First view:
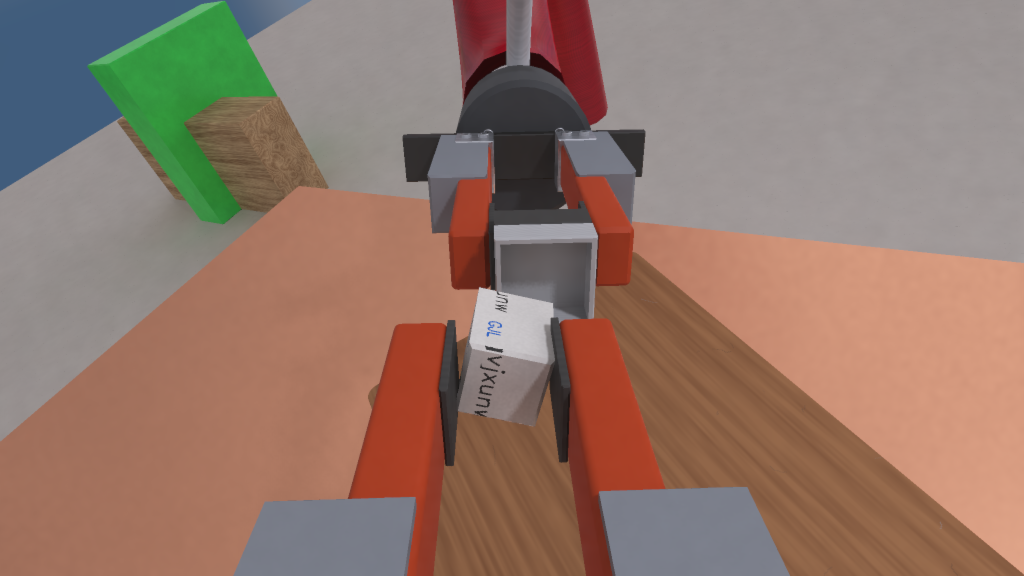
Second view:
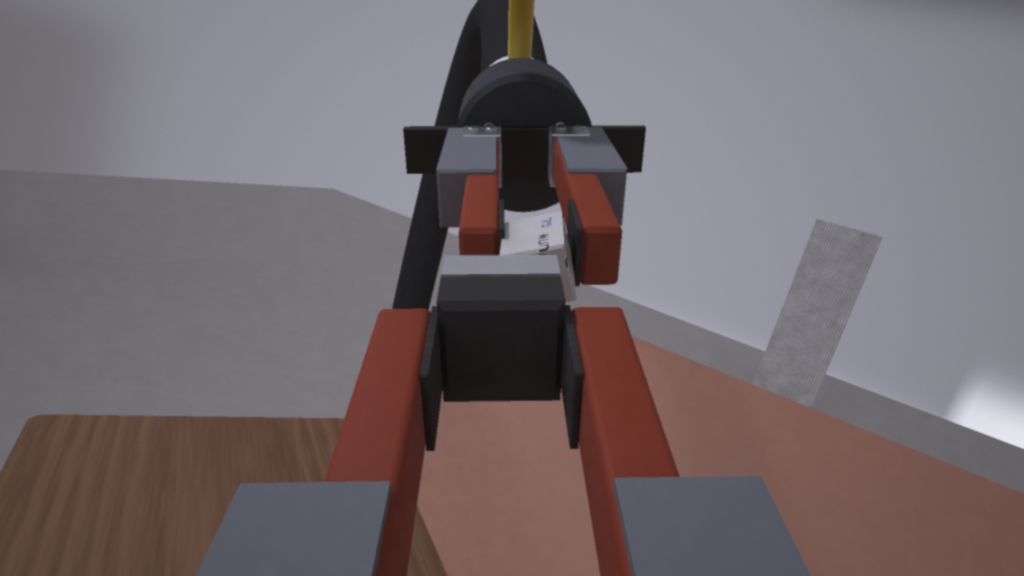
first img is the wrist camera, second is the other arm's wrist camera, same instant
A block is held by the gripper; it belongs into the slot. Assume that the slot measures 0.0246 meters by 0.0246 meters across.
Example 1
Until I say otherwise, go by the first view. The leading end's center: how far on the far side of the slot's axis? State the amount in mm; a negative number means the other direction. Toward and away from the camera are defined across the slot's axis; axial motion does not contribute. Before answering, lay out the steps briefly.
The first view: leading end at [508, 325], slot at [545, 284]
The second view: leading end at [538, 280], slot at [501, 302]
Let g be the gap along the axis, d the offset away from the first view's camera, and s the offset to the right in the first view
s ≈ -10.9 mm
In the first view it looks 8.6 mm out along the axis: 0.45 g + 0.89 d + 0.06 s = 8.6
In the second view it looks 6.4 mm out along the axis: 0.51 g - 0.86 d + 0.07 s = 6.4
Solving: g = 17.0 mm, d = 1.8 mm
So: 1.8
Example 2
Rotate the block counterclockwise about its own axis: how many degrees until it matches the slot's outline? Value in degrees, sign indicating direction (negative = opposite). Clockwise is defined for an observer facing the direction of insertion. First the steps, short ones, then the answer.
Across its leading end, its midline runs from [475, 318] to [540, 331]
Matched to the slot, that would run from [475, 324] to [541, 325]
So it's rolled about 14° clockwise
So: 14
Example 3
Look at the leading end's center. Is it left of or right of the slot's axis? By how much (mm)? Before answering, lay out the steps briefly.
Leading end at [508, 325], slot at [545, 284]
Gap along the axis ≈ 17.1 mm
Pushed straight in, it lands at [507, 294]
Its miss has a component of 39.4 px left
Scale that way ≈ 3.61 px/mm
Offset = 39.4 / 3.61 = 10.9 mm
So: Left, 10.9 mm
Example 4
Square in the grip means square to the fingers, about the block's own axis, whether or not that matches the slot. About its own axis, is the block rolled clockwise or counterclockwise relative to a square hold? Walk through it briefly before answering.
Across its leading end, its midline runs from [475, 318] to [540, 331]
Square in the fingers, that would run from [475, 324] to [541, 325]
So it's rolled about 14° clockwise
So: Clockwise
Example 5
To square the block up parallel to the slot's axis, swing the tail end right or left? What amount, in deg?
Right, 4°
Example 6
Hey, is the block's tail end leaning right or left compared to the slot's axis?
Left
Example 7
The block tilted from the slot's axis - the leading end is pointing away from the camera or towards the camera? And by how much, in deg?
0°
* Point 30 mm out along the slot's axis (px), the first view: [555, 342]
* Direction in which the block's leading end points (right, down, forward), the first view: [0.04, -0.46, 0.89]
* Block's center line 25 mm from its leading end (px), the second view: [538, 243]
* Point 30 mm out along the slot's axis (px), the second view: [500, 252]
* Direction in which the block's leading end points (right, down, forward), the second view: [-0.04, 0.48, -0.88]
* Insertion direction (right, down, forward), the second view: [0.02, 0.49, -0.87]
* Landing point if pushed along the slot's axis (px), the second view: [542, 311]
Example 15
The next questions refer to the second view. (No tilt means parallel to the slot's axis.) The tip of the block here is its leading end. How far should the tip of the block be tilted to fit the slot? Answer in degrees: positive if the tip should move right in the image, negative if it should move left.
+3°
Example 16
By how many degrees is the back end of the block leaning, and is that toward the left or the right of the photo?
3°, toward the right.
